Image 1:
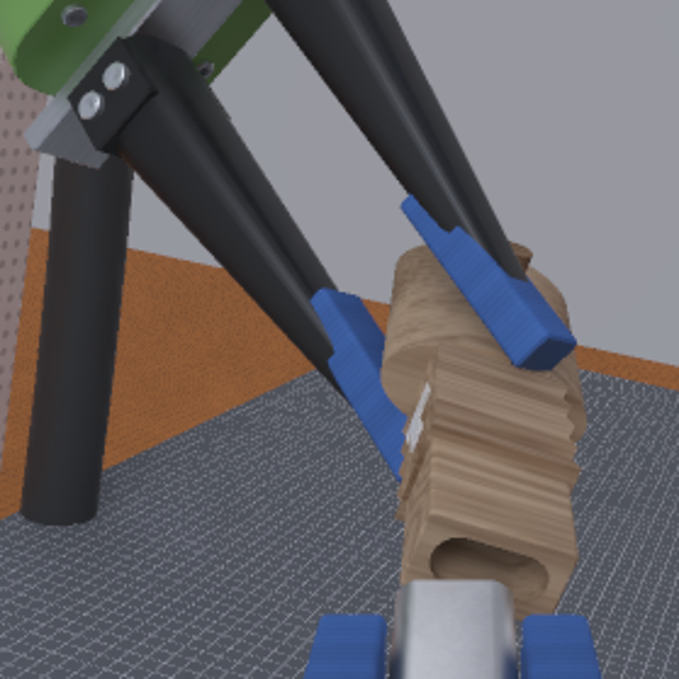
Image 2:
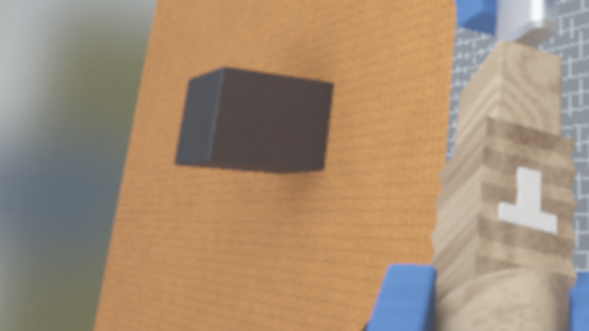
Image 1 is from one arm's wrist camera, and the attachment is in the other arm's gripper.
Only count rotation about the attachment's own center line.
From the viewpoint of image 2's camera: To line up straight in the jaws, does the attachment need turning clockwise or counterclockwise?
Counterclockwise
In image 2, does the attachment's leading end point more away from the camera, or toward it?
Away
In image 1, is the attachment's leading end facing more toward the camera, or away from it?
Toward
